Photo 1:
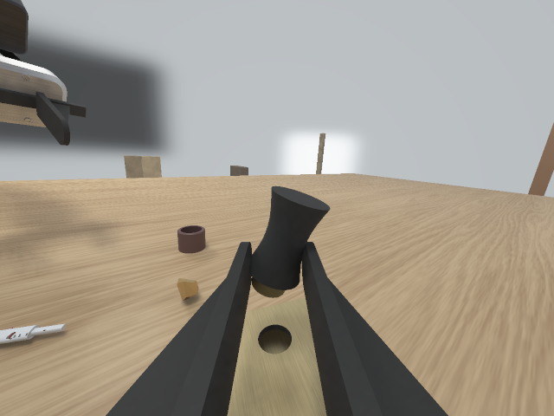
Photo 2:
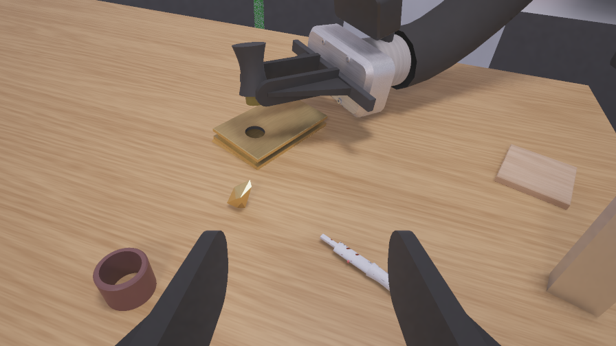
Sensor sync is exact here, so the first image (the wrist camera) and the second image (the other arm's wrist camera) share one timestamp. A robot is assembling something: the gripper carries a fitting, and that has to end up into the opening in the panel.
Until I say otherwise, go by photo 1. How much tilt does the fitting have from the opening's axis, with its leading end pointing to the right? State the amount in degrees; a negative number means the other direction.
-19

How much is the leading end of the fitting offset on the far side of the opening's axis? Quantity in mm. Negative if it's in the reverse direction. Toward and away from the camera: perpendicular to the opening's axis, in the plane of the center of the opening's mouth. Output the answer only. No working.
+0.3

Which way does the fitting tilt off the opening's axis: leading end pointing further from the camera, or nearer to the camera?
Further
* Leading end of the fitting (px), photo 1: (267, 285)
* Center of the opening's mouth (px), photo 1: (274, 338)
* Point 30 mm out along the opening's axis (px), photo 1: (273, 284)
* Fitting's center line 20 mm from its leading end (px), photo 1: (282, 246)
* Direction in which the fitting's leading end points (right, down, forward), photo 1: [-0.31, 0.91, 0.27]
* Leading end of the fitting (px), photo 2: (256, 102)
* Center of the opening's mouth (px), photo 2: (255, 131)
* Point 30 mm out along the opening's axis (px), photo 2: (255, 100)
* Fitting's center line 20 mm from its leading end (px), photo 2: (253, 76)
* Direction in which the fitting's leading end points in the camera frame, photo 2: [0.07, 0.89, 0.45]
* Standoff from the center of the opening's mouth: 29.6 mm
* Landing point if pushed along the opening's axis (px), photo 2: (256, 133)
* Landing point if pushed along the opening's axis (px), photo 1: (269, 337)

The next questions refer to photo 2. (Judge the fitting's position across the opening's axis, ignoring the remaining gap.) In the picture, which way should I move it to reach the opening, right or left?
left

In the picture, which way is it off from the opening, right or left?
right

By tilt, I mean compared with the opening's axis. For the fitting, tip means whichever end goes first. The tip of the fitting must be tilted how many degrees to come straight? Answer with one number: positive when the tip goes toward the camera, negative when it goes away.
-18°

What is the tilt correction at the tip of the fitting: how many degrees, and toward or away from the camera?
18° away from the camera
